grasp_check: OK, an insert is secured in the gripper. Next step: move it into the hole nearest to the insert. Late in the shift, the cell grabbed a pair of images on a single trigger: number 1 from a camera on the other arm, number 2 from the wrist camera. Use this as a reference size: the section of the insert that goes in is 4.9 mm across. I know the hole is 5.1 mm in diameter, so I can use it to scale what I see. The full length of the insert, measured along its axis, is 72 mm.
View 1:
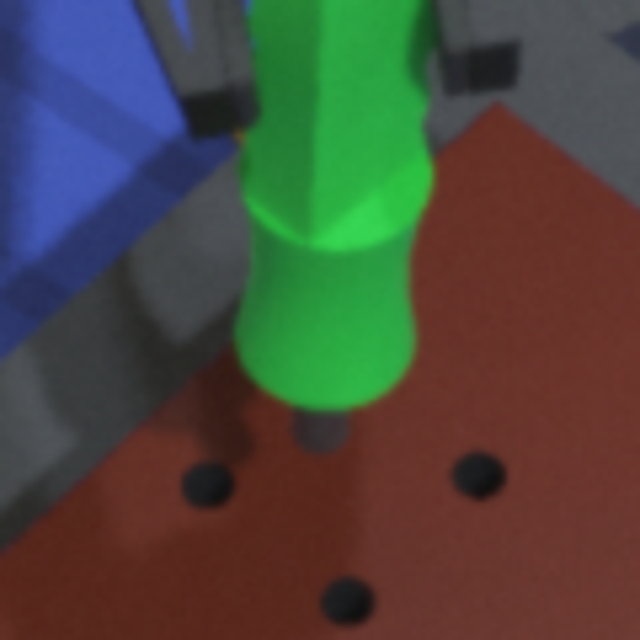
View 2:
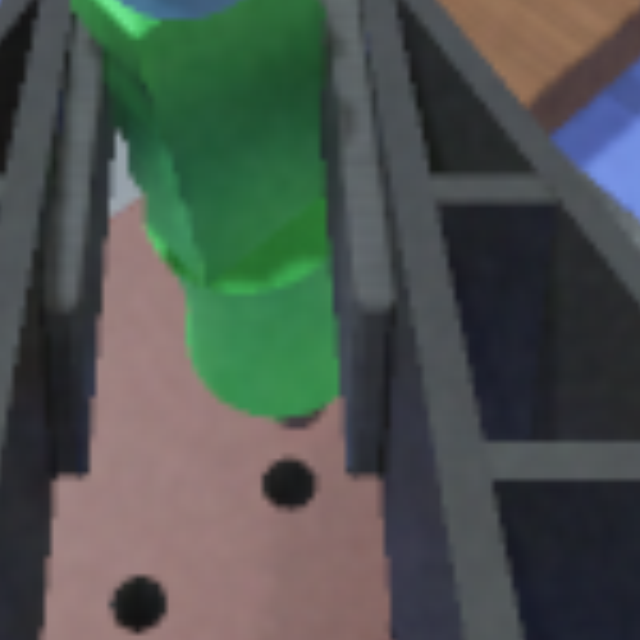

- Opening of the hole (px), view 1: (348, 602)
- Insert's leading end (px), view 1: (319, 431)
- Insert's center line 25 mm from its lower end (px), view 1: (330, 246)
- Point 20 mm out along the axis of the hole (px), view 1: (343, 496)
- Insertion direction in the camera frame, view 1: [-0.01, 0.41, 0.91]
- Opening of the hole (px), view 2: (289, 484)
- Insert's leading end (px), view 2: (297, 401)
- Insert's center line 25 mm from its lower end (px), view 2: (262, 258)
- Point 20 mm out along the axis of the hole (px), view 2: (281, 379)
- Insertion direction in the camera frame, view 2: [0.06, 0.66, 0.75]
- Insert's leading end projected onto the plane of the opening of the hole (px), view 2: (305, 527)
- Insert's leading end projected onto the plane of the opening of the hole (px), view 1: (326, 563)
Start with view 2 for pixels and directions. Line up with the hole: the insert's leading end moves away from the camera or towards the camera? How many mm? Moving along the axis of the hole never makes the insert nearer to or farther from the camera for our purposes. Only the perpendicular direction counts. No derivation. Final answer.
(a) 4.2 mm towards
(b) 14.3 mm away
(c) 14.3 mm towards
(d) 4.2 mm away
d
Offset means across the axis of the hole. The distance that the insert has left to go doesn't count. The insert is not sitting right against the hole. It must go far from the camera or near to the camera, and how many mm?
Far from the camera, by 4.2 mm.
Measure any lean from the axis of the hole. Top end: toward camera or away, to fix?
away
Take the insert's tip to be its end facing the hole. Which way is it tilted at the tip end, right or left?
right
